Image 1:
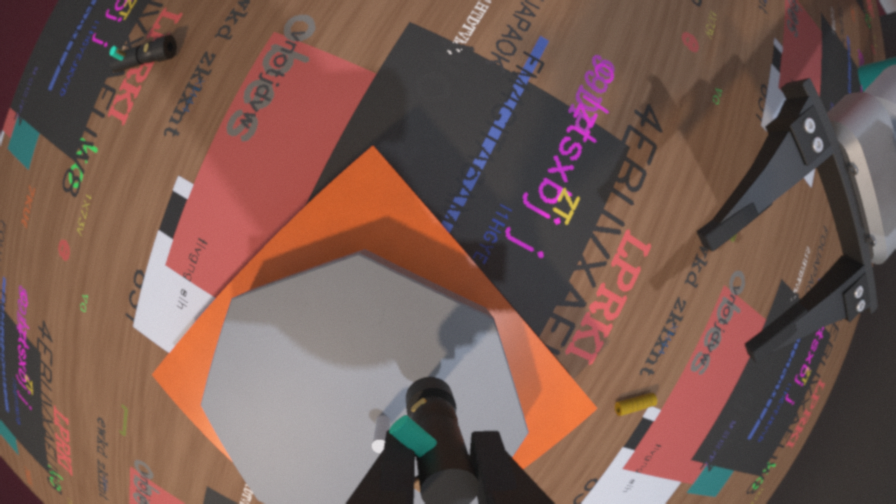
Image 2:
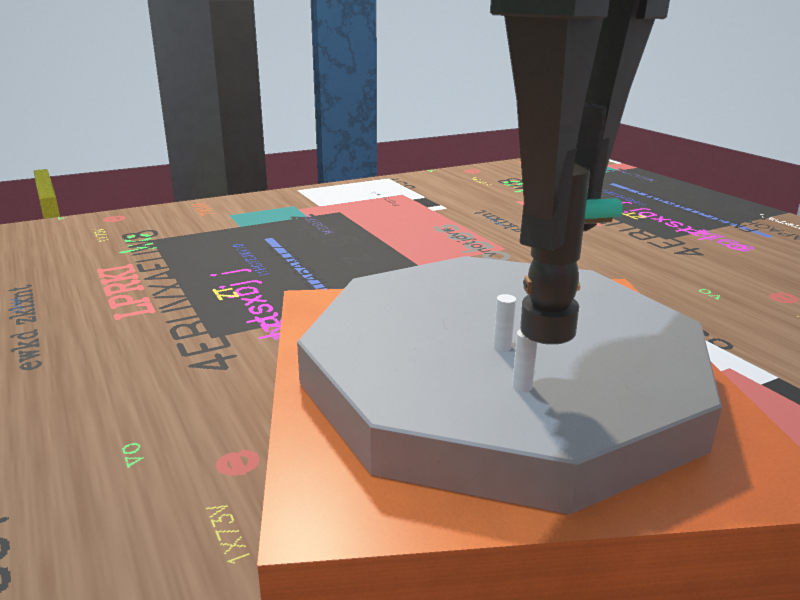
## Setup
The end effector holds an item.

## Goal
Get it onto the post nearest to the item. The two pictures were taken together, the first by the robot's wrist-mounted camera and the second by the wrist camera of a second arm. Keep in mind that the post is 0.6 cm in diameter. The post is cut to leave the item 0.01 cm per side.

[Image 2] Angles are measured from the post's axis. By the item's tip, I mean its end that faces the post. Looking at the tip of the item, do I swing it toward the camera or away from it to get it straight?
Toward
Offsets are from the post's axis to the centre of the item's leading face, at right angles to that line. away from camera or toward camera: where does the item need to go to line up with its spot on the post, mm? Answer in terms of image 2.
away from camera, 1.4 mm
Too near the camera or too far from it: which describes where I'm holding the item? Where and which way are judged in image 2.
Too near the camera.
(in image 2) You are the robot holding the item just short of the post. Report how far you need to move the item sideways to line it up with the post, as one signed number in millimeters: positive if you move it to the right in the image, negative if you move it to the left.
-5.5 mm
